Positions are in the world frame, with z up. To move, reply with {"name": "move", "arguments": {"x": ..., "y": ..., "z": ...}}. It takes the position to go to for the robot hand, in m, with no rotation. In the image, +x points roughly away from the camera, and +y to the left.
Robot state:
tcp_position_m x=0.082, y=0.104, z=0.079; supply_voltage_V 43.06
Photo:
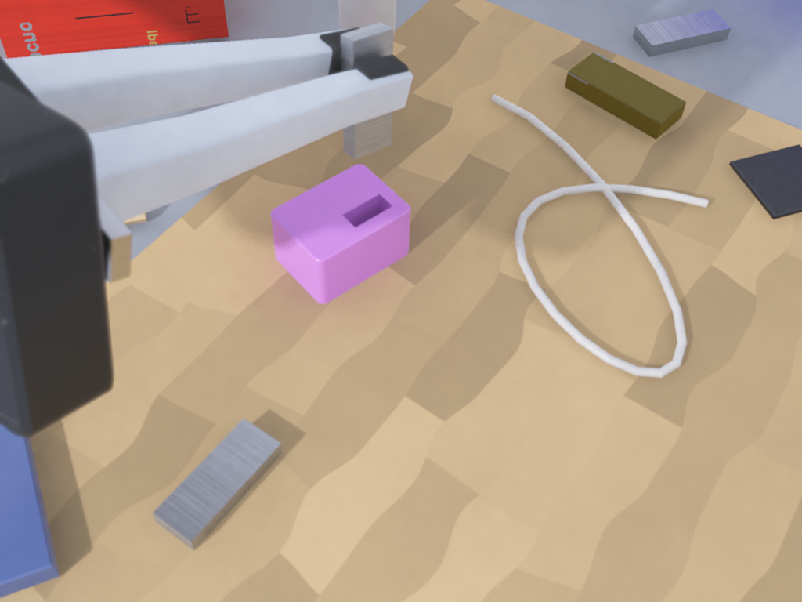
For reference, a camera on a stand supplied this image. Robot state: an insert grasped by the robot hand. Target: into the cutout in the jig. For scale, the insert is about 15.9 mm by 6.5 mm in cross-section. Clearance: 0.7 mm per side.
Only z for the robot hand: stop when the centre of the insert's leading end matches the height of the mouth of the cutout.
{"name": "move", "arguments": {"x": 0.082, "y": 0.104, "z": 0.051}}
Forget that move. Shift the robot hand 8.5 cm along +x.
{"name": "move", "arguments": {"x": 0.167, "y": 0.104, "z": 0.079}}
